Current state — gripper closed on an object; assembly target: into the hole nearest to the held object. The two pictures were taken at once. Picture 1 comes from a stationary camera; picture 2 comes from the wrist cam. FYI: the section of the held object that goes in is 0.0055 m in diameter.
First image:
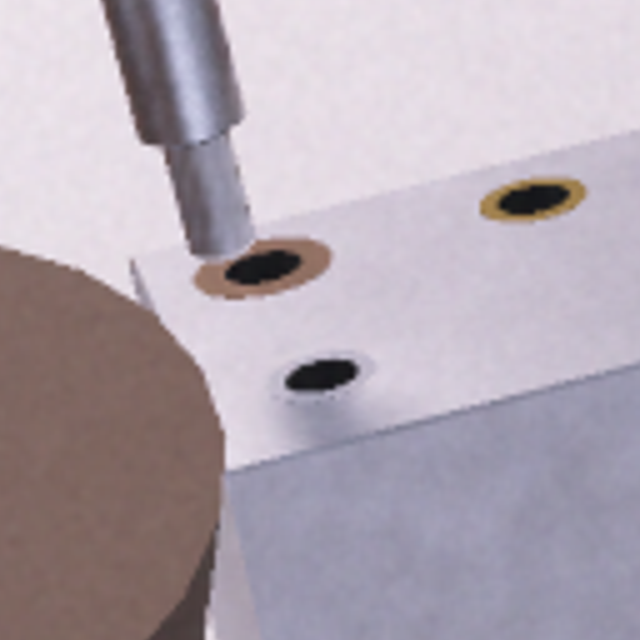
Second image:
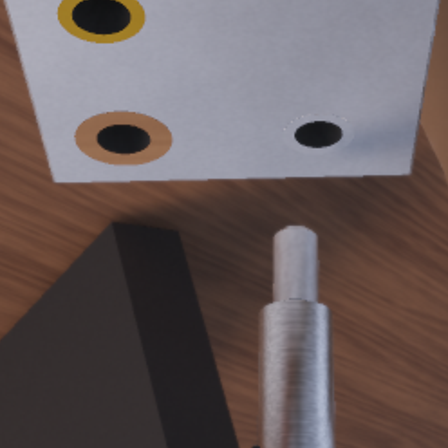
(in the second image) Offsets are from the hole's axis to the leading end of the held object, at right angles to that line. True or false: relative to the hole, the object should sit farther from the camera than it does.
False

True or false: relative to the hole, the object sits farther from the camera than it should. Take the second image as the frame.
True

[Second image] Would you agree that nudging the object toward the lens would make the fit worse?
No

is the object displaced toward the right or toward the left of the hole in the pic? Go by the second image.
toward the left

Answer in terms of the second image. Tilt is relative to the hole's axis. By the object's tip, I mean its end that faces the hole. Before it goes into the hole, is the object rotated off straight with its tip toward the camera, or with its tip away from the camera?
It's rotated with its tip toward the camera.

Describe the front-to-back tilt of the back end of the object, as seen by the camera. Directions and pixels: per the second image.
Leaning away from the camera

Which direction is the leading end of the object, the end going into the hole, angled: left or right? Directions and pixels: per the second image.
right

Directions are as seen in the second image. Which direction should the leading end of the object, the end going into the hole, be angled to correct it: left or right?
left
